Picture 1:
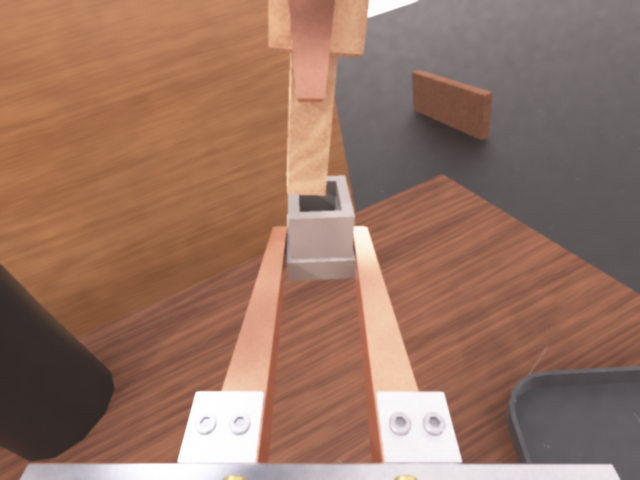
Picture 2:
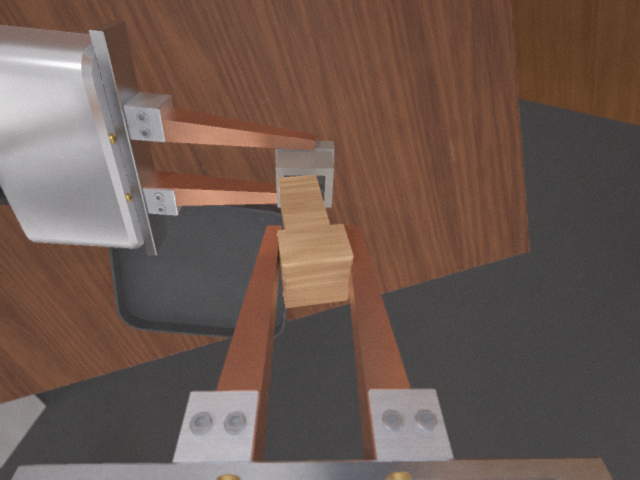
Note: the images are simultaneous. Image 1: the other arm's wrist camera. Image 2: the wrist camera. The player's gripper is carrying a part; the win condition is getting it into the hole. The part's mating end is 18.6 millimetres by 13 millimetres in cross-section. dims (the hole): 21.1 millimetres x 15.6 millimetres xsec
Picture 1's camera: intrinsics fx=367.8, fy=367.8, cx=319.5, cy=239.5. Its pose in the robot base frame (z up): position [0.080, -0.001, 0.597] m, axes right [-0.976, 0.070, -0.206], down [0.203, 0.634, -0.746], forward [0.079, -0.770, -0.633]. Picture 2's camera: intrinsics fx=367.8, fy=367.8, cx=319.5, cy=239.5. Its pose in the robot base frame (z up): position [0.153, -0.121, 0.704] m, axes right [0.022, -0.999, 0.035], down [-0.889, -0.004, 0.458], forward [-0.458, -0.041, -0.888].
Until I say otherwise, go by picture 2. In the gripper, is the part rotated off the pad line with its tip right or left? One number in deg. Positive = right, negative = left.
-9
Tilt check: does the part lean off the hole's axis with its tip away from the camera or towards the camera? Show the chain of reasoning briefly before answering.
Tip at (297, 187)
50 mm back along its center line: (312, 259)
If it were straight, that would be at (295, 253)
The difference has a component of 7.8 px away from the camera
At about 1.88 px/mm, that's 7.8 / 1.88 = 4.1 mm
Its rear end leans asin(4.1 / 50) = 5° that way, so its tip points towards the camera
Answer: Towards
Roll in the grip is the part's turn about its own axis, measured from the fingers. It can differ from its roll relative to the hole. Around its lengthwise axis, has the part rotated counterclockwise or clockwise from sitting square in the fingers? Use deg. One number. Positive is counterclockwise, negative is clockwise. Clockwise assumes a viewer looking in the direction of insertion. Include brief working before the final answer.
Across its tip, its midline runs from (278, 188) to (315, 185)
Square in the fingers, that would run from (278, 188) to (315, 185)
So it's rolled about 0°
Answer: 0
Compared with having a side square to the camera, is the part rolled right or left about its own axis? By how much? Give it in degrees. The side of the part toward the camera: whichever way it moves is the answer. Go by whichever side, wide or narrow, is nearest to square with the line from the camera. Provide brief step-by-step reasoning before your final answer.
Across its tip, its midline runs from (278, 188) to (315, 185)
Square to the camera, that would run from (279, 190) to (315, 183)
So it's rolled about 8° right
Answer: Right, 8°
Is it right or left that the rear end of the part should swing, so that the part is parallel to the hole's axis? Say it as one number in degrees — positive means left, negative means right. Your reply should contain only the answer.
8
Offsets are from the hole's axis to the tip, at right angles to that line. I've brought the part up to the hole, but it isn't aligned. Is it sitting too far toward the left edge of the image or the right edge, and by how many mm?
The left edge, 3.7 mm
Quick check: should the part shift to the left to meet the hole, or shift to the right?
It should shift to the right.
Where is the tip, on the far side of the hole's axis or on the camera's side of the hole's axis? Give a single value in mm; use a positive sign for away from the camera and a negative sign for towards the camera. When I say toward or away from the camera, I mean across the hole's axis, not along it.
-5.3
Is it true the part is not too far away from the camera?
Yes
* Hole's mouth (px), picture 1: (318, 195)
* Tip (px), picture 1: (304, 184)
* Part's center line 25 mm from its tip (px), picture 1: (309, 113)
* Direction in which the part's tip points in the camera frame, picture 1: [-0.07, 0.85, 0.52]
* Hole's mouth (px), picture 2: (304, 188)
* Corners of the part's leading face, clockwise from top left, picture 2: (278, 177), (315, 174), (315, 195), (279, 199)
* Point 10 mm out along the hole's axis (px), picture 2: (304, 199)
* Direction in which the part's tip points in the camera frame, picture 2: [-0.17, -0.69, 0.71]
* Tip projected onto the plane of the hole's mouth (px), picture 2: (297, 179)
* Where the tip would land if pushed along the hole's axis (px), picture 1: (305, 201)
